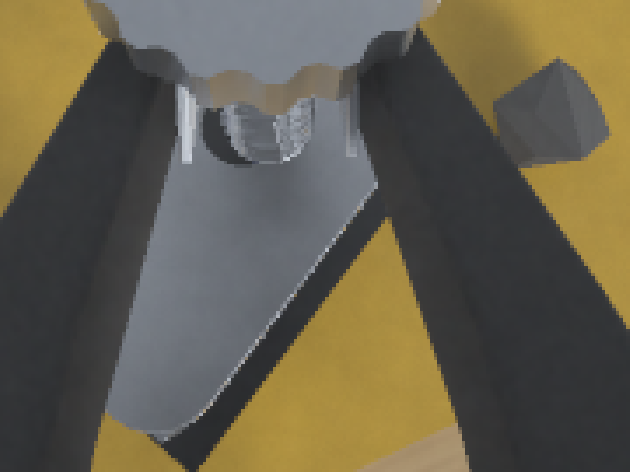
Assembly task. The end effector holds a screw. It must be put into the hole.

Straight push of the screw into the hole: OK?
Not yet. Move the screw 6 mm left and 3 mm up in the image. Then guide it straight in.
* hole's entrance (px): (243, 122)
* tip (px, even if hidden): (268, 121)
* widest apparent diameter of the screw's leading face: 82 px
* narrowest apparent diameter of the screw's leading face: 80 px
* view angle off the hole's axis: 13°

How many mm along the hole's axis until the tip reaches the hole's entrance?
Can't tell exactly when looking along the axis: probably 0 to 25 mm. A side view would settle it.
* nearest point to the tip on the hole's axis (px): (242, 109)
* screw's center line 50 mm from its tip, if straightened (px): (267, 59)
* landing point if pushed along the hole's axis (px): (268, 133)
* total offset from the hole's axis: 6 mm
